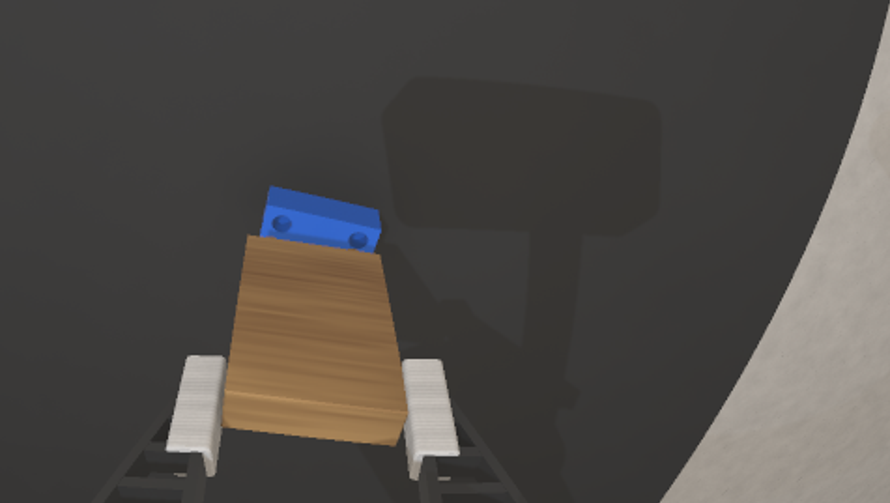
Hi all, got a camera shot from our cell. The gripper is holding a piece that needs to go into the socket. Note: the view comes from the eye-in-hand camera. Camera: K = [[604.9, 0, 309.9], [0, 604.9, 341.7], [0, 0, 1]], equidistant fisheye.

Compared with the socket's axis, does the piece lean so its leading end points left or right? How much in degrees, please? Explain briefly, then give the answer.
Leading end at [311, 248]
50 mm back along its center line: [313, 355]
If it were straight, that would be at [308, 361]
The difference has a component of 5.0 px right
At about 4.18 px/mm, that's 5.0 / 4.18 = 1.2 mm
Its rear end leans asin(1.2 / 50) = 1° that way, so its leading end points left
Final answer: Left, 1°
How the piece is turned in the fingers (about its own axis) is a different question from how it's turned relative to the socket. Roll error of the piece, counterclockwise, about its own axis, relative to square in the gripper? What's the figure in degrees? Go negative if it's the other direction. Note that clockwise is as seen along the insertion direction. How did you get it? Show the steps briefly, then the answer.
Across its leading end, its midline runs from [261, 241] to [359, 256]
Square in the fingers, that would run from [260, 248] to [361, 249]
So it's rolled about 10° clockwise
Final answer: -10
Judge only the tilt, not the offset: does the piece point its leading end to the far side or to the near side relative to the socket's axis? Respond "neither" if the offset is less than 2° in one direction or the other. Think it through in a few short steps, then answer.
If it were straight, the piece would be seen about 33° from end-on
It's seen about 30° from end-on
Its rear end leans 33 - 30 = 3° to the near side, so its leading end points to the far side
Final answer: Far side
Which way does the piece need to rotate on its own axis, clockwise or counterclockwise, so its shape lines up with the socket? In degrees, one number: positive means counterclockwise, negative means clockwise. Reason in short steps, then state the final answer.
Across its leading end, its midline runs from [261, 241] to [359, 256]
Matched to the socket, that would run from [261, 239] to [359, 258]
So it's rolled about 4° counterclockwise
Final answer: -4
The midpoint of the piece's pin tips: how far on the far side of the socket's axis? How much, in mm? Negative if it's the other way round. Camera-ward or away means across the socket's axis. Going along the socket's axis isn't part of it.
-0.7
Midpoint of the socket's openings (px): [320, 232]
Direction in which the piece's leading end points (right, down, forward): [-0.01, -0.63, 0.77]
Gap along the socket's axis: 10.6 mm
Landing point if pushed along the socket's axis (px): [311, 231]
